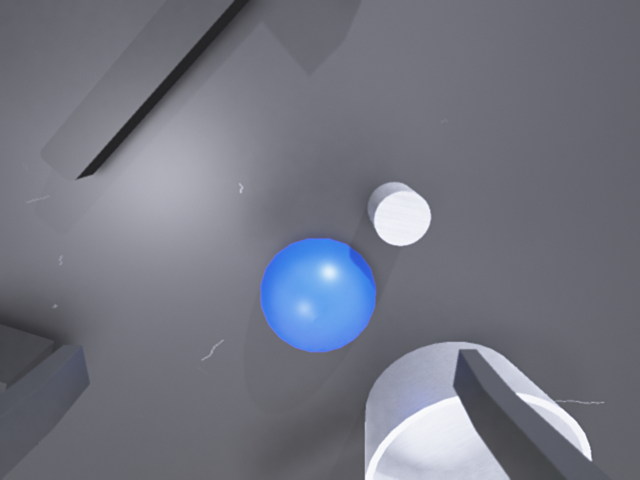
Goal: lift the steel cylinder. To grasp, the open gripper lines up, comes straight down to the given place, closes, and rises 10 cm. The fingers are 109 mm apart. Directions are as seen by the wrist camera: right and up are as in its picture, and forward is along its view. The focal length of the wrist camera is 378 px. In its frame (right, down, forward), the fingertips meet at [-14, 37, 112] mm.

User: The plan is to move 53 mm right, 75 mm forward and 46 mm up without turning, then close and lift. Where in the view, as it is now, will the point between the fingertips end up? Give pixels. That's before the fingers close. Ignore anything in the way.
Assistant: [399, 223]

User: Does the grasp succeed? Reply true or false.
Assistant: true

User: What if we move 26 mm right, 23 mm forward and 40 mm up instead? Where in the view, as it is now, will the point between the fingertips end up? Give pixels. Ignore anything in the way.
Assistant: [355, 233]

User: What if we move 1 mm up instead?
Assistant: [273, 363]

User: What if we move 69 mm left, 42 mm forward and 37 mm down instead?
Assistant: [116, 423]

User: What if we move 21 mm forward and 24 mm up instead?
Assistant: [280, 277]
